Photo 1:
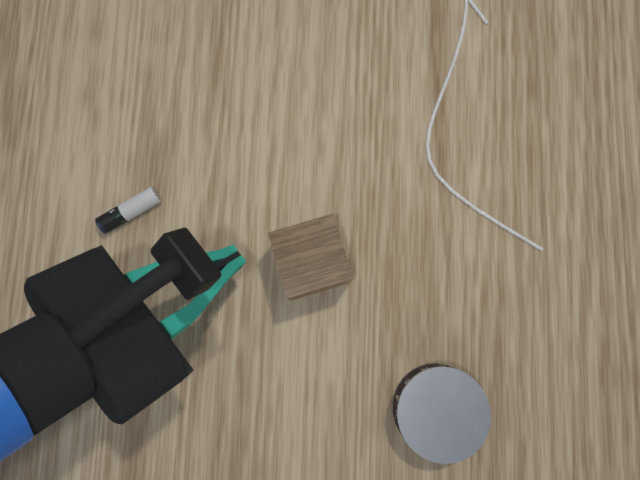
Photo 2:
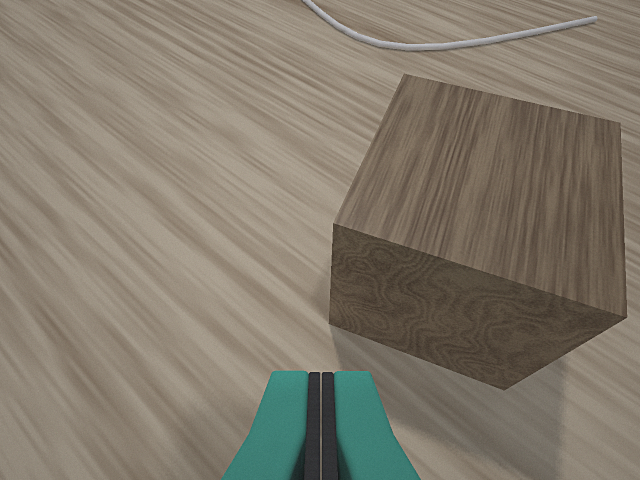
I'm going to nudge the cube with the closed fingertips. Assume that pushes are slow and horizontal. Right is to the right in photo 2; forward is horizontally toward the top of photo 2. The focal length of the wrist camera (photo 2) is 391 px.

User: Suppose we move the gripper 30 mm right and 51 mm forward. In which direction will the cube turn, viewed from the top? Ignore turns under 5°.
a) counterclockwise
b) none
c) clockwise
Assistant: c
